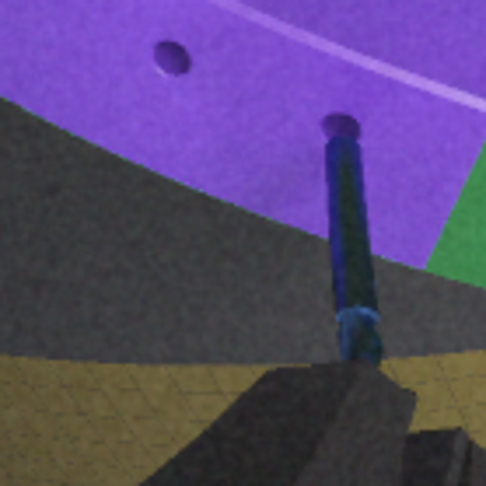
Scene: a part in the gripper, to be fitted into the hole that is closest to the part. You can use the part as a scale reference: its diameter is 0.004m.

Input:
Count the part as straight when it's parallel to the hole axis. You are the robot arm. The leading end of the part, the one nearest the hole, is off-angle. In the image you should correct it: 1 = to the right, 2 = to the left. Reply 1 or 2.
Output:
1

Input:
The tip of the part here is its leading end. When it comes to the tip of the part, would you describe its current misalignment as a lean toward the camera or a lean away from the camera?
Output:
Toward
